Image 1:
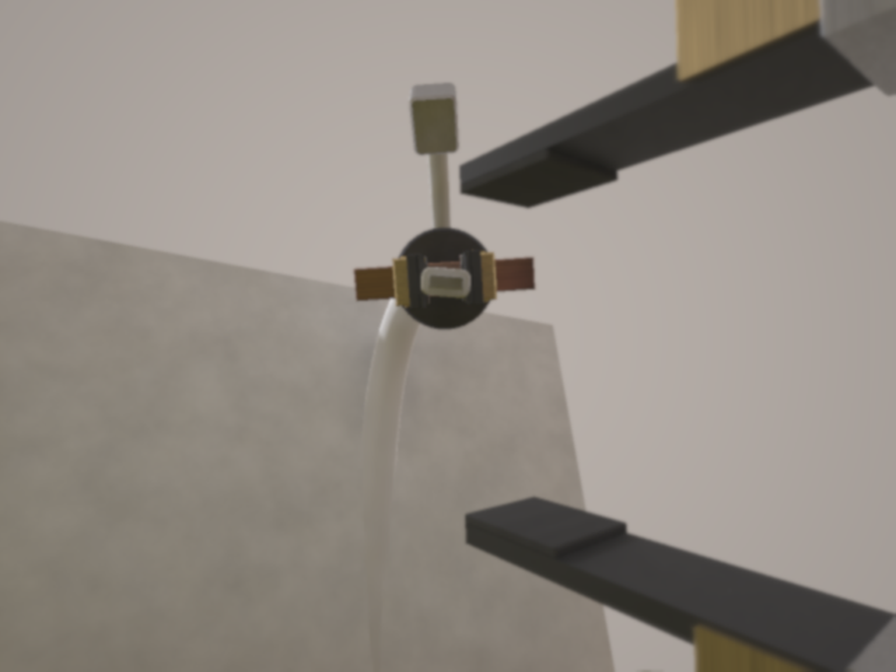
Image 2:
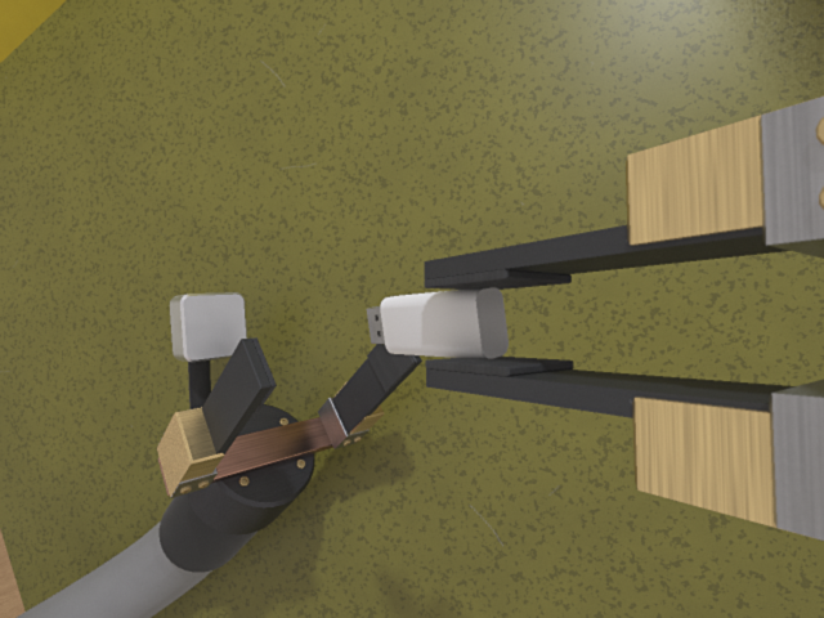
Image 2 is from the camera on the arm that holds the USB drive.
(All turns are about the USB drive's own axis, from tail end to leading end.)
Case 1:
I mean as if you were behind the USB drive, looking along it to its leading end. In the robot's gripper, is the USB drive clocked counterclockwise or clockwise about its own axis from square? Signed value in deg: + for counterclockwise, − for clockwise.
+9
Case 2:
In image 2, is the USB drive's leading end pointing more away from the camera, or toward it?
away
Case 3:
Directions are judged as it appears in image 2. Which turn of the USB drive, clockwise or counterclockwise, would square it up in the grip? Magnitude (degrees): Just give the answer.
clockwise, 9 degrees
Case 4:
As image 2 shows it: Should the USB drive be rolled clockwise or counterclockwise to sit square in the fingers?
clockwise
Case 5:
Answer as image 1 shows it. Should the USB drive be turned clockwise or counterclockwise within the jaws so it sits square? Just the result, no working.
counterclockwise
